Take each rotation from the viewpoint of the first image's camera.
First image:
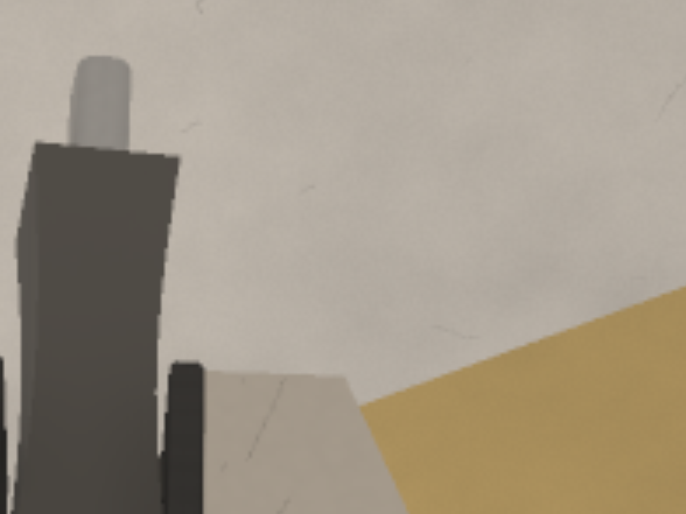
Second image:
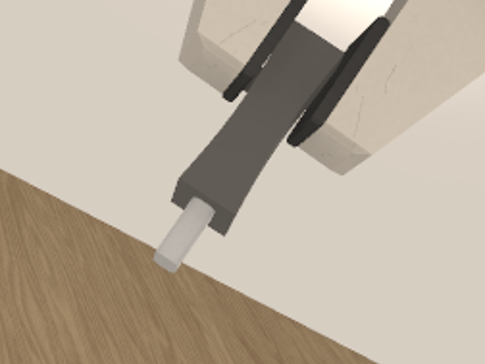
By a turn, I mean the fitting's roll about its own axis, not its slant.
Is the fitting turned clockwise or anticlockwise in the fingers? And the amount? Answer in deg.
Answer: 6 deg clockwise
